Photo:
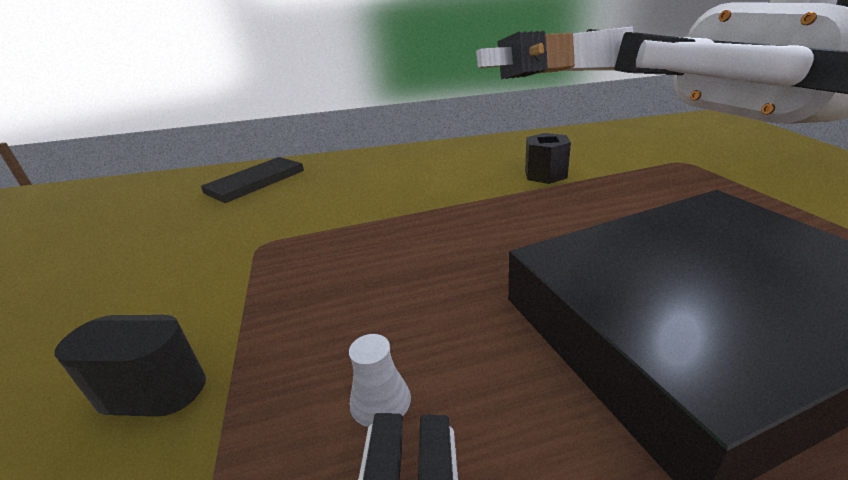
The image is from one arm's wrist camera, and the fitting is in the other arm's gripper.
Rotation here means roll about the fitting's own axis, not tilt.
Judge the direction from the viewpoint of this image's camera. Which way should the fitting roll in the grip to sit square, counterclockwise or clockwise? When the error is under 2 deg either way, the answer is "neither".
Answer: clockwise
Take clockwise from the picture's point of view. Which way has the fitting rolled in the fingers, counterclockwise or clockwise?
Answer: counterclockwise
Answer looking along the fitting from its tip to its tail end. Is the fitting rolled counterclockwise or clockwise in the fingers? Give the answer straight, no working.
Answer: counterclockwise
